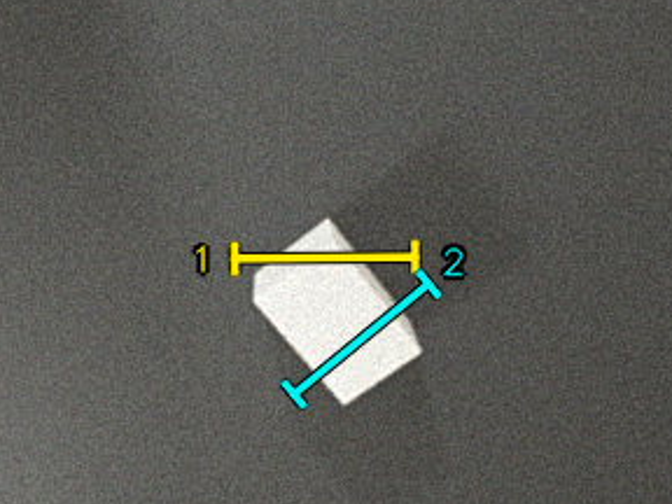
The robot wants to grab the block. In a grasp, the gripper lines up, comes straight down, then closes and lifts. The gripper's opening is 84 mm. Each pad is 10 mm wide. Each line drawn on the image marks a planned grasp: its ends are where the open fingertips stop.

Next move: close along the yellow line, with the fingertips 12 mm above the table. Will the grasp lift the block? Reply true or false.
false
